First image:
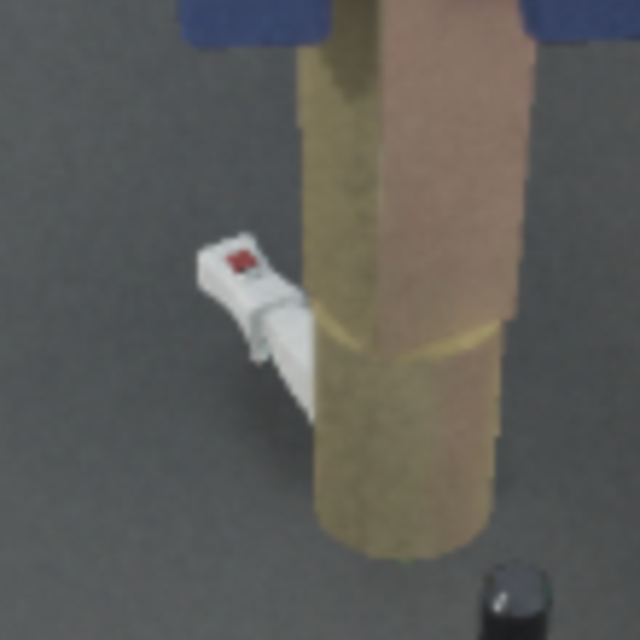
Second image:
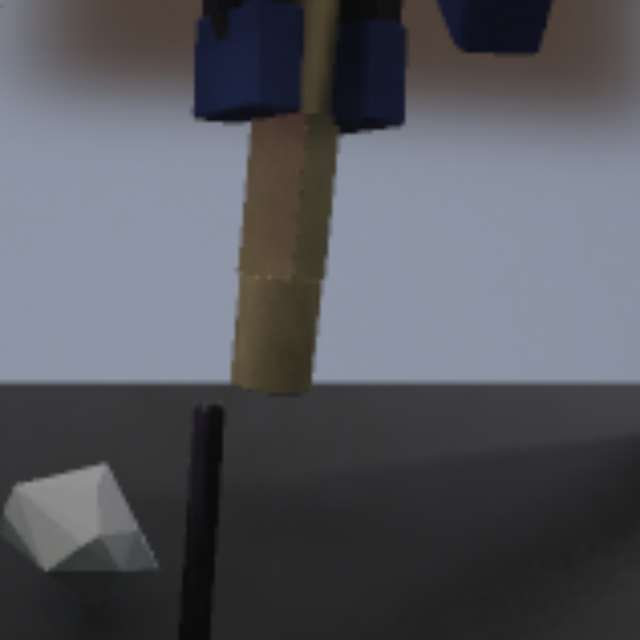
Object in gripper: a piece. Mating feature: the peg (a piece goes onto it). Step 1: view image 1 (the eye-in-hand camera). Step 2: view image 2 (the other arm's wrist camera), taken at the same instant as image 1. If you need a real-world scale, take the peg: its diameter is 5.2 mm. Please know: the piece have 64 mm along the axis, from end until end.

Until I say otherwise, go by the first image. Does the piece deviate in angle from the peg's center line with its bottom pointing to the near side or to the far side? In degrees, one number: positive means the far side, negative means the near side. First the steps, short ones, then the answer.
If it were straight, the piece would be seen about 44° from end-on
It's seen about 50° from end-on
Its tail end leans 50 - 44 = 6° to the far side, so its bottom points to the near side
So: -6
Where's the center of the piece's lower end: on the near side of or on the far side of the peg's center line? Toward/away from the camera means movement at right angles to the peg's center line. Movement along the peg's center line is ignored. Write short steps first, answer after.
The first image: bottom at (402, 503), peg at (518, 580)
The second image: bottom at (270, 386), peg at (209, 403)
Let g be the gap along the axis, d the offset away from the first image's camera, and s the offset to the right in the first image
s ≈ -8.7 mm
In the first image it looks 4.8 mm out along the axis: 0.67 g + 0.74 d + 0.03 s = 4.8
In the second image it looks 3.3 mm out along the axis: 0.99 g - 0.12 d - 0.05 s = 3.3
Solving: g = 3.4 mm, d = 3.8 mm
So: far side
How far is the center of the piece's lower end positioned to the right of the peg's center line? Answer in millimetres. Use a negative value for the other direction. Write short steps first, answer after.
Bottom at (402, 503), peg at (518, 580)
Gap along the axis ≈ 3.3 mm
Pushed straight on, it lands at (401, 535)
Its miss has a component of 118.4 px left
Scale that way ≈ 13.66 px/mm
Offset = 118.4 / 13.66 = 8.7 mm
So: -8.7
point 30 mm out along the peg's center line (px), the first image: (547, 251)
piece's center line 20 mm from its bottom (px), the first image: (409, 271)
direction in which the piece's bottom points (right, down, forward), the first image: [-0.02, 0.73, 0.68]
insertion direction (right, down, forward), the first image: [-0.01, 0.66, 0.75]
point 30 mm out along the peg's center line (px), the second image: (219, 213)
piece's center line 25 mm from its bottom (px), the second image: (286, 228)
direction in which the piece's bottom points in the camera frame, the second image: [-0.08, 0.97, 0.22]
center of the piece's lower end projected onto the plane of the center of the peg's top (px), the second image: (268, 407)
